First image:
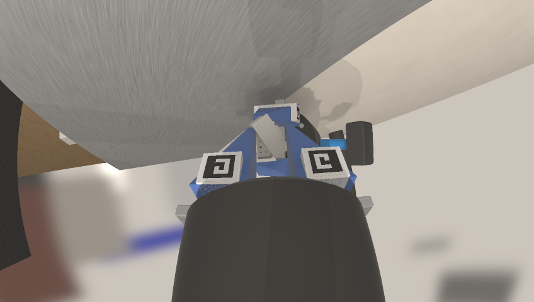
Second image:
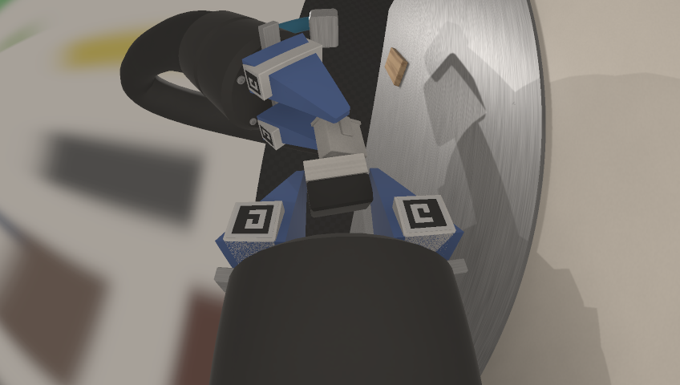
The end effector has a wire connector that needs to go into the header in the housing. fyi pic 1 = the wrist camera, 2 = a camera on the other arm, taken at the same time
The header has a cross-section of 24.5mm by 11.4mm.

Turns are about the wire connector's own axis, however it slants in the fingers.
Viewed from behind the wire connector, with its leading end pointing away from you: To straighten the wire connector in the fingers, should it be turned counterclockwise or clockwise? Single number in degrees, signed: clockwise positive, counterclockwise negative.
32

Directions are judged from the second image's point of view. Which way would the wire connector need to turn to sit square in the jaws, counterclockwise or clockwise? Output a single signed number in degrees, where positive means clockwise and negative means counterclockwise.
-32

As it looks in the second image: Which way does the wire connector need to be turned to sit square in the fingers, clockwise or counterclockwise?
counterclockwise

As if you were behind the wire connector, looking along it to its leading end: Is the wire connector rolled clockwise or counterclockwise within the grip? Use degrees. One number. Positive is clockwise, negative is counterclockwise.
-32
